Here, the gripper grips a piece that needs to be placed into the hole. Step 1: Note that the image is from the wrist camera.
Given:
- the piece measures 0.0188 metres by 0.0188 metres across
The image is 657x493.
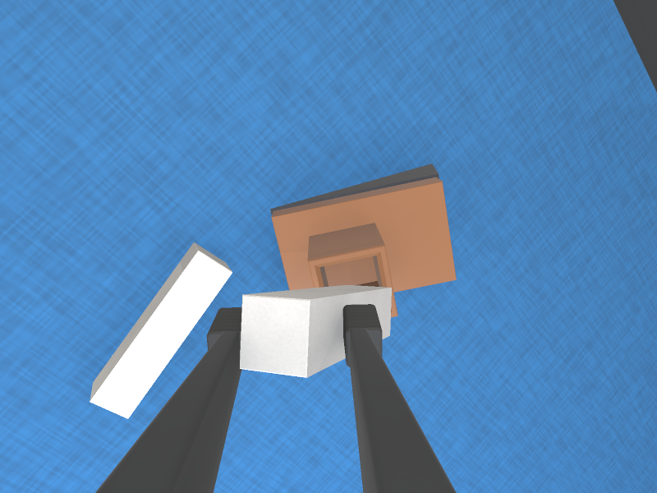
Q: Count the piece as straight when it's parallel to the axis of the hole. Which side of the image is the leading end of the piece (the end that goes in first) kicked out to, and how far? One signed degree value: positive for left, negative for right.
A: -18°

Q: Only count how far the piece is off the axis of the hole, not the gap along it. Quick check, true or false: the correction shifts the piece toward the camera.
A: True

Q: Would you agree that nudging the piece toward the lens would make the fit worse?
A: No

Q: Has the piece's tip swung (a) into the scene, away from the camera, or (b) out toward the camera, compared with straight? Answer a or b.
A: a

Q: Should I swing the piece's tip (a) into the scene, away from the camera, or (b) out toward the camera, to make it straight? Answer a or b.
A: b

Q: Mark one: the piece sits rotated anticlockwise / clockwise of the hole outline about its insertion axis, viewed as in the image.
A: clockwise

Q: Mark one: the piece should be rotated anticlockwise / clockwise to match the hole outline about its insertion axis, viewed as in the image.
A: anticlockwise

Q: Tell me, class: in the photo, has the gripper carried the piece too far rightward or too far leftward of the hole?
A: It has carried it too far rightward.

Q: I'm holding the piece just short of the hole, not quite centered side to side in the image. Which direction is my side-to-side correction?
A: Leftward.

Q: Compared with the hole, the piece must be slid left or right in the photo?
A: Left
